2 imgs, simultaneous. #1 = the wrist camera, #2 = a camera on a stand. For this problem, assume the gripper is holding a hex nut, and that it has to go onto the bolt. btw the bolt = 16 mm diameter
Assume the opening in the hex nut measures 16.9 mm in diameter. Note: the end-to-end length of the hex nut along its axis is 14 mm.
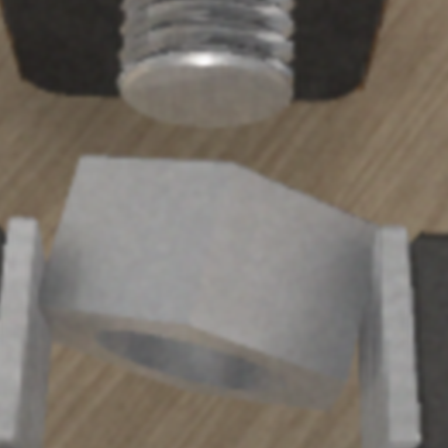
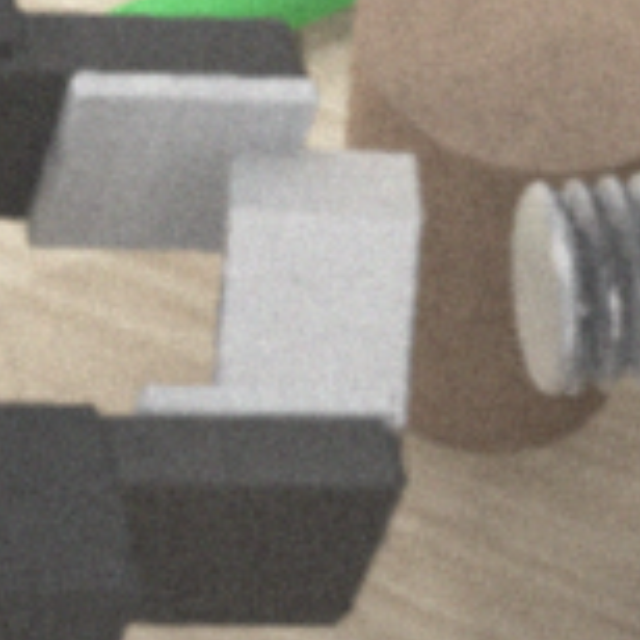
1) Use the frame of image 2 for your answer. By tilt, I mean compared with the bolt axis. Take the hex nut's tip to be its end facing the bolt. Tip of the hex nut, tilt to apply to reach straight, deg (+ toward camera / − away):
-9°
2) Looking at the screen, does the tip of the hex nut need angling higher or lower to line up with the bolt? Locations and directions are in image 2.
Higher
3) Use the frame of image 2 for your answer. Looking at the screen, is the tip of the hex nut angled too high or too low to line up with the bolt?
Too low
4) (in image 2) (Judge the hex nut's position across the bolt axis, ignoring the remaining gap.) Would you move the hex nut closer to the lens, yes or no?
Yes
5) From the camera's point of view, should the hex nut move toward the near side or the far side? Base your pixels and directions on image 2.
Toward the near side.
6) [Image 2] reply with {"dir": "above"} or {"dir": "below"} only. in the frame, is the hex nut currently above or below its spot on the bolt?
{"dir": "below"}
